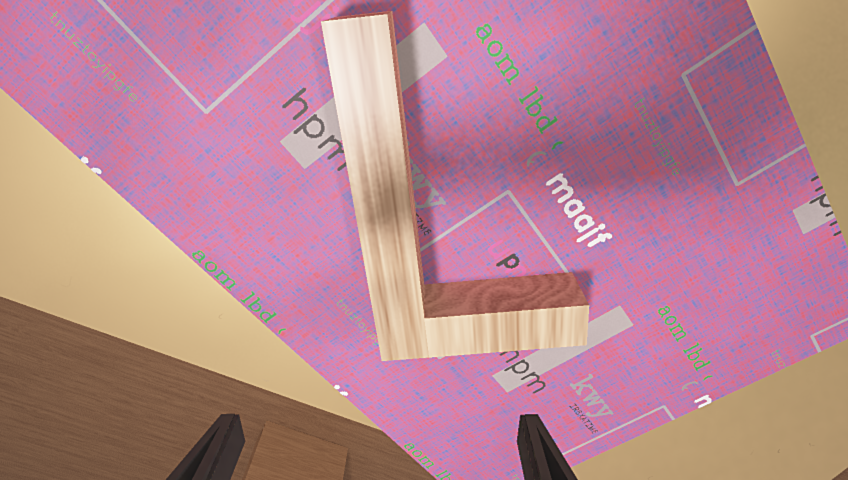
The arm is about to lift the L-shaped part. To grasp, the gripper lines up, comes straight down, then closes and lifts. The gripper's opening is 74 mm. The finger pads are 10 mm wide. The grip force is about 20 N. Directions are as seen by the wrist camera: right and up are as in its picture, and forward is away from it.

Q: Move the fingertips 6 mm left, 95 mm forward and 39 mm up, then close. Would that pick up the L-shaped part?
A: No.

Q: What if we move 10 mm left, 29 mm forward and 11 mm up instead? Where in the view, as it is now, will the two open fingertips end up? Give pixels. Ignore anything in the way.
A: (244, 360) and (470, 360)

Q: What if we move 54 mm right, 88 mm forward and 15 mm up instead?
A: (435, 320) and (600, 320)

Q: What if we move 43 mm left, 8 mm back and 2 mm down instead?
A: (61, 447) and (355, 447)

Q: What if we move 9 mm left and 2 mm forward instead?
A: (211, 425) and (482, 425)
